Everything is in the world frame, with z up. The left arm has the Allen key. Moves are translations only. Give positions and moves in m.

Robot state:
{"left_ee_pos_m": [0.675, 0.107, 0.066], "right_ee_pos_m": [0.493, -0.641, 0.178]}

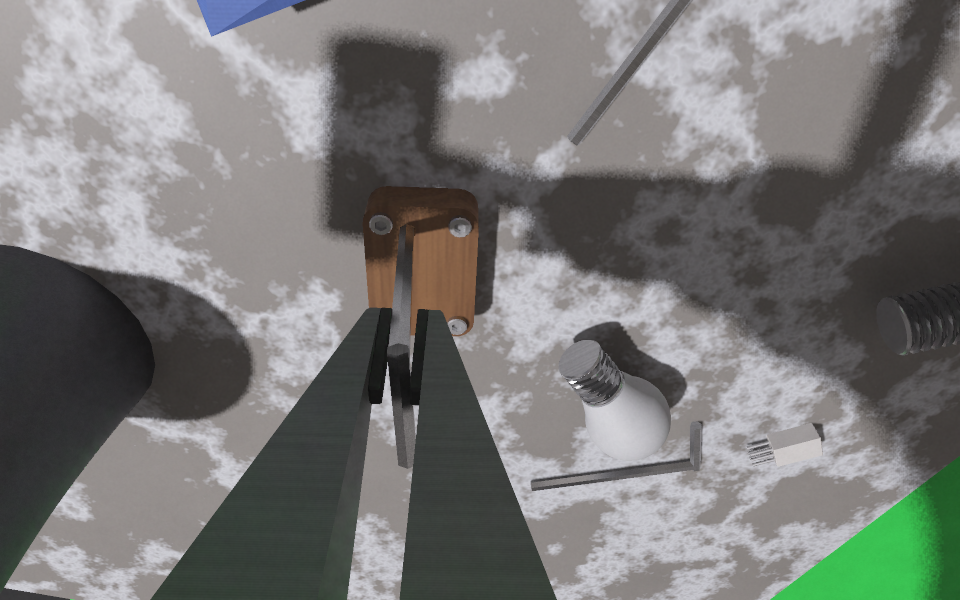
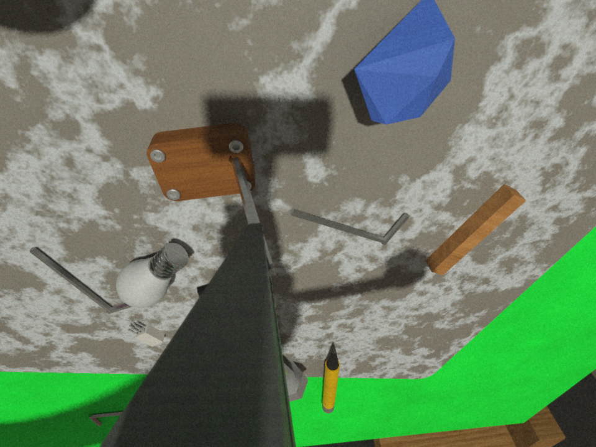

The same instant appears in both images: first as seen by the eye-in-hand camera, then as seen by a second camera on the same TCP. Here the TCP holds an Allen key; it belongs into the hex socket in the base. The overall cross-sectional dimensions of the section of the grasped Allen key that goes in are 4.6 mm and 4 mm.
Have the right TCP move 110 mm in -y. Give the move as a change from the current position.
[0.000, -0.110, 0.000]
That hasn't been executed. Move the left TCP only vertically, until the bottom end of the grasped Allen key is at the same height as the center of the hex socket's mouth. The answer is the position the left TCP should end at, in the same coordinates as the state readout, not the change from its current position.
[0.675, 0.107, 0.064]
